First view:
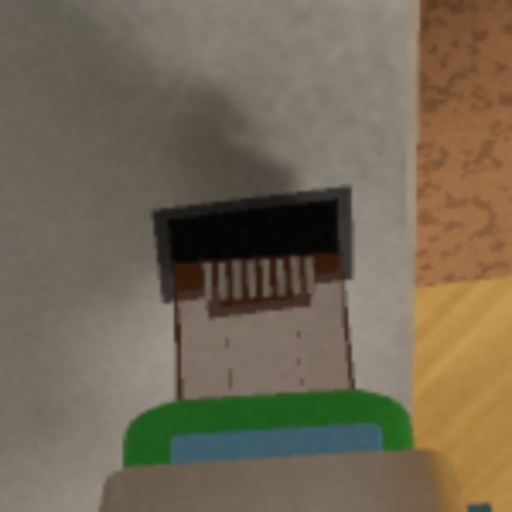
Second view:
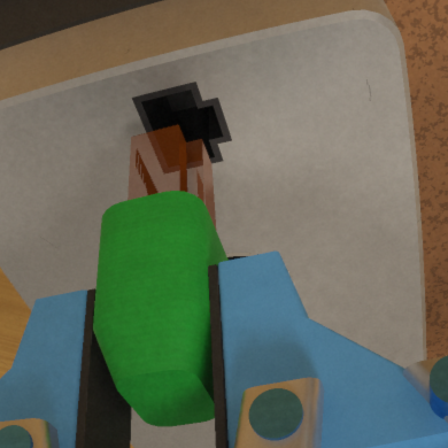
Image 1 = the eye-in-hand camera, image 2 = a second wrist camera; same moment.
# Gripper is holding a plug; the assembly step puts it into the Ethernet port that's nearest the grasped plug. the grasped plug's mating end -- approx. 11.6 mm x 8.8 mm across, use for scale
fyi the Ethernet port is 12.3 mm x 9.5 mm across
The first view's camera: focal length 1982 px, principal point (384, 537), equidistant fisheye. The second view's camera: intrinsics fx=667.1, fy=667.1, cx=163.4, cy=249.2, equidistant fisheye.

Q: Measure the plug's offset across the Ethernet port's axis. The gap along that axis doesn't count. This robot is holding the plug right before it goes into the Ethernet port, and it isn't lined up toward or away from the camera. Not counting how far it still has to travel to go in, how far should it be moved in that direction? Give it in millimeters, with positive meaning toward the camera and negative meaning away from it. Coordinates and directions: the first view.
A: -1.5 mm
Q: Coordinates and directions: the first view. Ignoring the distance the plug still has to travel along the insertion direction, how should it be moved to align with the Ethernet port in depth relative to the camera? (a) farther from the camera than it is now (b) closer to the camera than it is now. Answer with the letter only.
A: a
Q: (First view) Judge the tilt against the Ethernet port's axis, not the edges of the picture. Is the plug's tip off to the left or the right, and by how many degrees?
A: The right, 5°
